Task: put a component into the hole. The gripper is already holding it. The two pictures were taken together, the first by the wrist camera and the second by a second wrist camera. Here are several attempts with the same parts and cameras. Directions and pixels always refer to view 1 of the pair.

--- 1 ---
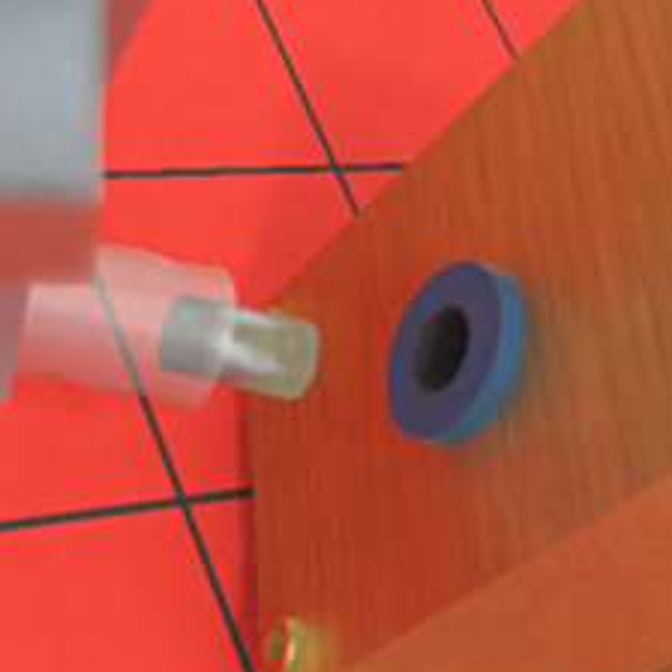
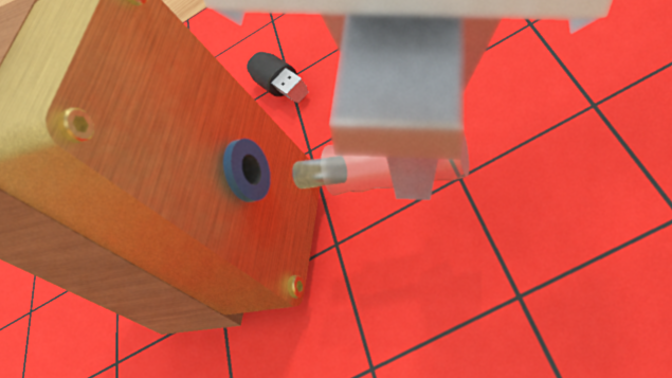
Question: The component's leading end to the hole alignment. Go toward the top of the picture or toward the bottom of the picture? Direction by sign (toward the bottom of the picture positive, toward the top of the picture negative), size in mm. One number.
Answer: -4.6
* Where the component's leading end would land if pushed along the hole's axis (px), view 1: (395, 388)

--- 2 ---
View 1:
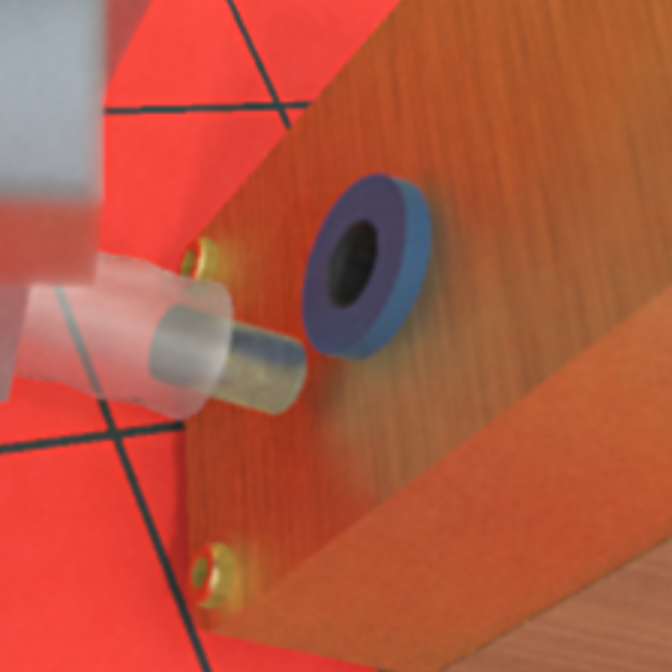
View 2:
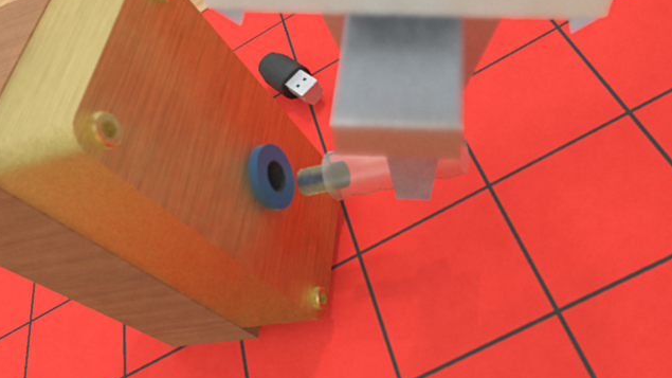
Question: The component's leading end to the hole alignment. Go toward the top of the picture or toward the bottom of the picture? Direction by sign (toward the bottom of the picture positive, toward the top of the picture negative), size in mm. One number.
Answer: -11.7
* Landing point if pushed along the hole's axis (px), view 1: (287, 377)
